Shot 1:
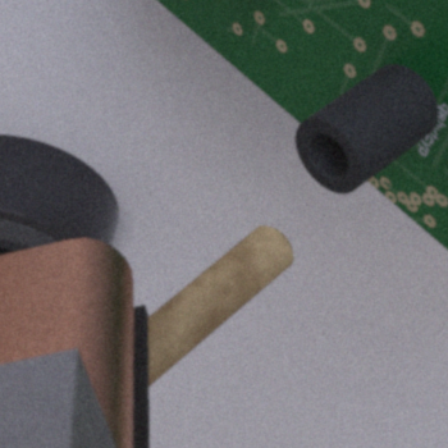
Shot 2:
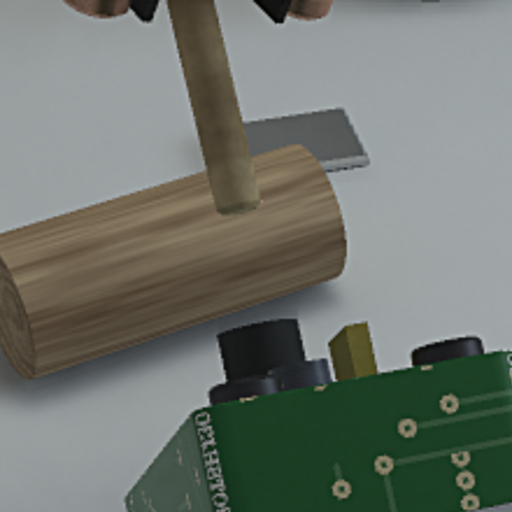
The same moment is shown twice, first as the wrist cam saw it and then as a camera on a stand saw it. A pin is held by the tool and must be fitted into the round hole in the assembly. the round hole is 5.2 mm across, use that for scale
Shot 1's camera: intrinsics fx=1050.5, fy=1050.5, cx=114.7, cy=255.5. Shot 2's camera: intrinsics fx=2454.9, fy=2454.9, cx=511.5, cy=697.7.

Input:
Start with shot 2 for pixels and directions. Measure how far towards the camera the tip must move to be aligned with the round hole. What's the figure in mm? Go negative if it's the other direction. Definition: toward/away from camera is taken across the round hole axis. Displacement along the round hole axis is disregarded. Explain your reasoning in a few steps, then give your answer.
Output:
Shot 2: tip at [240, 211], round hole at [257, 328]
Shot 1: tip at [278, 242], round hole at [327, 156]
Let g be the gap along the axis, d the offset away from shot 2's camera, and s the offset to the right in shot 2
s ≈ 0.8 mm
In shot 2 it looks 12.3 mm out along the axis: 0.99 g - 0.12 d = 12.3
In shot 1 it looks 4.0 mm across the axis (down is positive): -0.98 d - 0.22 s = 4.0
Solving: g = 11.9 mm, d = -4.3 mm
Answer: -4.3
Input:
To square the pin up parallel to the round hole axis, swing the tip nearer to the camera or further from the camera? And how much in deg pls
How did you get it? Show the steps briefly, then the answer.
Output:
Tip at [240, 211]
20 mm back along its center line: [195, 25]
If it were straight, that would be at [200, 26]
The difference has a component of 2.1 px nearer to the camera
At about 2.32 px/mm, that's 2.1 / 2.32 = 0.9 mm
Its tail end leans asin(0.9 / 20) = 3° that way, so its tip points further from the camera
Answer: Nearer, 3°
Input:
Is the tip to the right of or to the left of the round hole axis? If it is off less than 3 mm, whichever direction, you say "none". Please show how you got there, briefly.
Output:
Tip at [240, 211], round hole at [257, 328]
Gap along the axis ≈ 11.9 mm
Pushed straight in, it lands at [263, 321]
Its miss has a component of 7.6 px to the right
Scale that way ≈ 9.31 px/mm
Offset = 7.6 / 9.31 = 0.8 mm
Answer: none
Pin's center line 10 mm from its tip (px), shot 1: [207, 302]
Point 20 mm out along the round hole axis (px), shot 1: [187, 257]
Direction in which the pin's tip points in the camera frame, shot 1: [0.73, -0.56, 0.39]
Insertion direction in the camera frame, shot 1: [0.75, -0.52, 0.40]
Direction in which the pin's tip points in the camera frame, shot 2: [0.22, 0.97, 0.09]
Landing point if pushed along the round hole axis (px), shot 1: [358, 182]
